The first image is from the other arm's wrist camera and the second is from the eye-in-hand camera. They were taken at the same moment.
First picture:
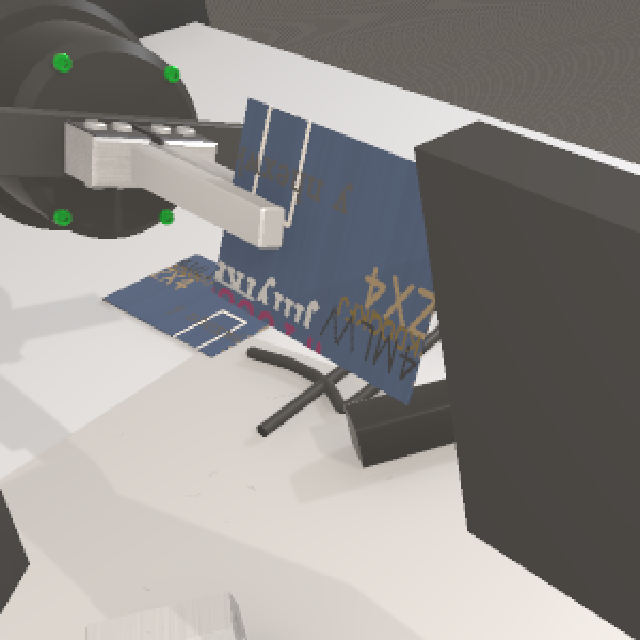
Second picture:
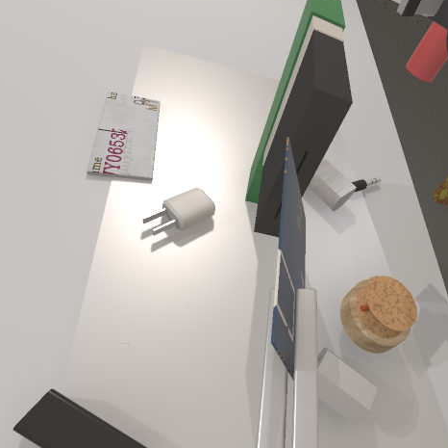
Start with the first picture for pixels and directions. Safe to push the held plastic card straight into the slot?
Not yet. Roll the held plastic card 28° clockwise, as seen from its back end. Shift the held plastic card 12.3 mm toward the bottom of the picture and 11.1 mm away from the viewer. Then guide it straight in.
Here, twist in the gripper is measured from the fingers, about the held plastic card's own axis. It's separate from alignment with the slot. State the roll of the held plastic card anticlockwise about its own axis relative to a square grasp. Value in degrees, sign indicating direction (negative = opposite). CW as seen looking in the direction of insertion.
+8
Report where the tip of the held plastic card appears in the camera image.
(436, 297)
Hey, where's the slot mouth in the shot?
(475, 376)
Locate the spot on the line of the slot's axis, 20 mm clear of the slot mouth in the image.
(420, 347)
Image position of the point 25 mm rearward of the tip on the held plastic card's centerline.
(369, 264)
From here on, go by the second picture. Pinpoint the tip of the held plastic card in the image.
(297, 183)
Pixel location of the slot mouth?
(289, 189)
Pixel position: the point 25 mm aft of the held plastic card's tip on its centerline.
(296, 223)
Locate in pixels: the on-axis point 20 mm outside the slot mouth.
(287, 217)
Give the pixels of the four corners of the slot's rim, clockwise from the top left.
(305, 152), (307, 153), (276, 218), (273, 218)
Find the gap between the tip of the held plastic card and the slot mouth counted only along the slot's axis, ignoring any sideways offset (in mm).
11.9
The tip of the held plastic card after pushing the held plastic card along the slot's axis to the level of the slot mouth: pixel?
(298, 167)
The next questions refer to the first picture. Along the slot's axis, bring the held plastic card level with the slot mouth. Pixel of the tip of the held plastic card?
(470, 314)
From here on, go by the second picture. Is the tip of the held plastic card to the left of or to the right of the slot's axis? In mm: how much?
4.2 mm right
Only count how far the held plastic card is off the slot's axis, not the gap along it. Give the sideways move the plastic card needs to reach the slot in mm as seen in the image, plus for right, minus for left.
-4.2 mm
